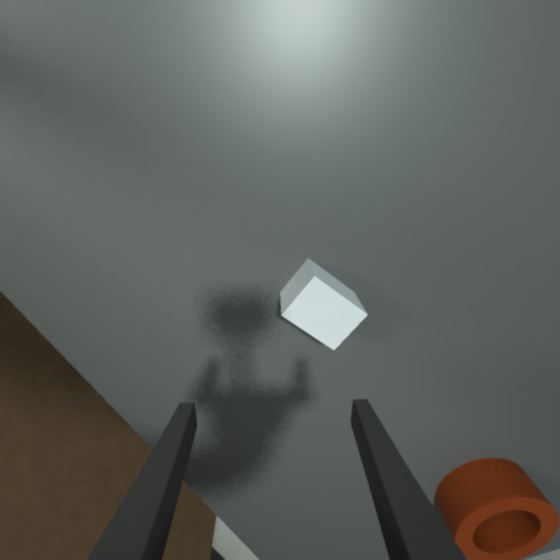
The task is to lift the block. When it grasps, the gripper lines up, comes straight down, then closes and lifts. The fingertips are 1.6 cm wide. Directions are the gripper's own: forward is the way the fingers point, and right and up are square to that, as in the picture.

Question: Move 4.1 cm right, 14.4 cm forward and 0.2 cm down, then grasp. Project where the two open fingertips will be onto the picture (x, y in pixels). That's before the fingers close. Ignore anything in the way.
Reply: (277, 293) and (360, 292)

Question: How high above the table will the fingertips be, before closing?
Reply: 1.2 cm

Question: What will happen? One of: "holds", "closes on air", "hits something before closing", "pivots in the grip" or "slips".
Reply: holds

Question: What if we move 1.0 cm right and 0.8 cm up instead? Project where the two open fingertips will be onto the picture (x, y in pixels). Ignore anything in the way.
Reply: (216, 399) and (374, 396)

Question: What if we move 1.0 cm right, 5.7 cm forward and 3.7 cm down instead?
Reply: (235, 392) and (343, 390)

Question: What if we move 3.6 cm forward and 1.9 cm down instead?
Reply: (212, 393) and (335, 391)

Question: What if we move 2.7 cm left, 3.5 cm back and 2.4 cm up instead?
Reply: (87, 437) and (303, 432)

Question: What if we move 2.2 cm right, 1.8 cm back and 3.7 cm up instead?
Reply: (235, 371) and (428, 368)

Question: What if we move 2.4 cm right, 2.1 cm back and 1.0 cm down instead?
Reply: (245, 467) and (416, 463)

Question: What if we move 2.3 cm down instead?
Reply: (201, 449) and (348, 446)

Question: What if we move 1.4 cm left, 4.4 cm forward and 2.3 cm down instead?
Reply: (192, 391) and (310, 388)
